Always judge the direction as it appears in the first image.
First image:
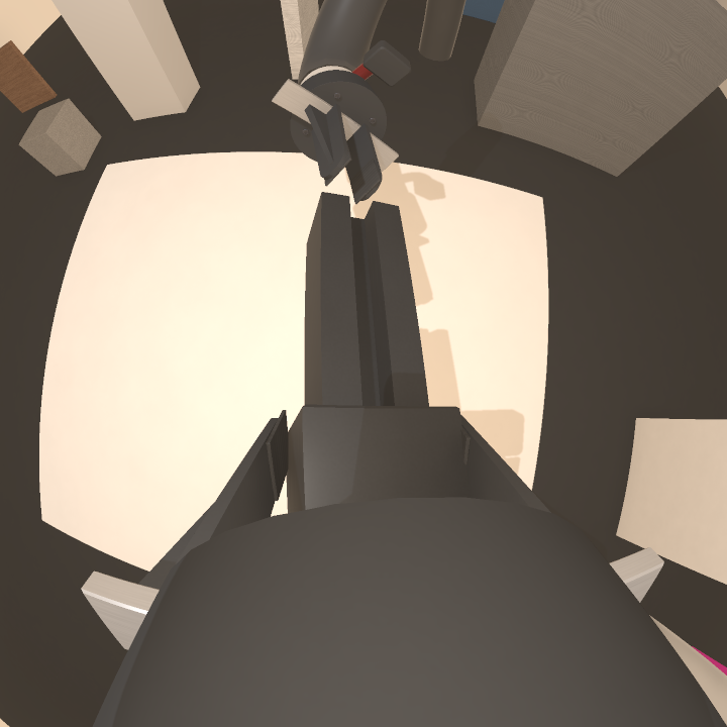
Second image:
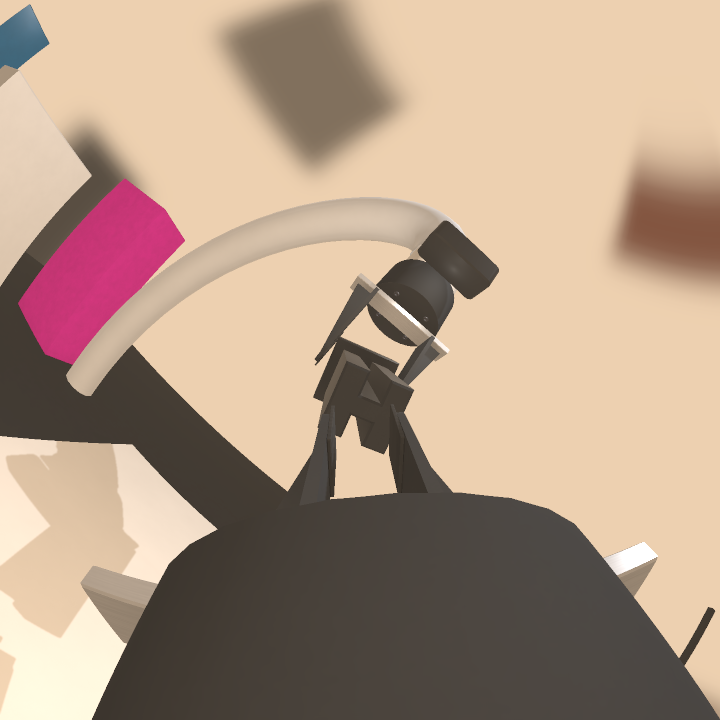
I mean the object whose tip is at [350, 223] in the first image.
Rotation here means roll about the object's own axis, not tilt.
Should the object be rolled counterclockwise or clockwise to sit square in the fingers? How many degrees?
counterclockwise, 17°
